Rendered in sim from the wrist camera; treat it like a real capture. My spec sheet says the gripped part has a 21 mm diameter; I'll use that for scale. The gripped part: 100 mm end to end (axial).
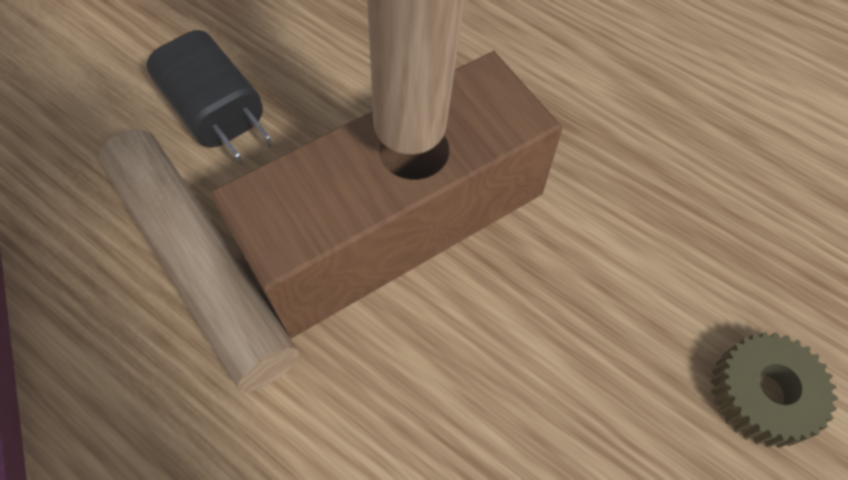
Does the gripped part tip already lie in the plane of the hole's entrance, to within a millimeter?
no
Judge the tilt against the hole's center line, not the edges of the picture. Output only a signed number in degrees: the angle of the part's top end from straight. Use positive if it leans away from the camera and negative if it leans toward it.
-7.2
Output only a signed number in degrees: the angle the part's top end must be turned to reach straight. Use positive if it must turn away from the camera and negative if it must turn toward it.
7.2
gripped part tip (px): (410, 121)
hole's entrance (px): (414, 150)
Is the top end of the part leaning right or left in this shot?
Right.
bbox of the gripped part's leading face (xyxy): [373, 90, 446, 153]
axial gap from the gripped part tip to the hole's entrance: 14.1 mm
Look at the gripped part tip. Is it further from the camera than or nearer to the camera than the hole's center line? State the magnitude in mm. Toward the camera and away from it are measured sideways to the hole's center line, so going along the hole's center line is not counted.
further, 0.2 mm
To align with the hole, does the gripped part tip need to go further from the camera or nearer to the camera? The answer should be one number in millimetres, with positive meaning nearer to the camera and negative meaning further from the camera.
0.2
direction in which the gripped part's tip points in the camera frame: [-0.04, 0.34, 0.94]
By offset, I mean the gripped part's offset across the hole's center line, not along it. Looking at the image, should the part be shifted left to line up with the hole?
No
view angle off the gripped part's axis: 30.1 degrees
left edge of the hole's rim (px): (379, 150)
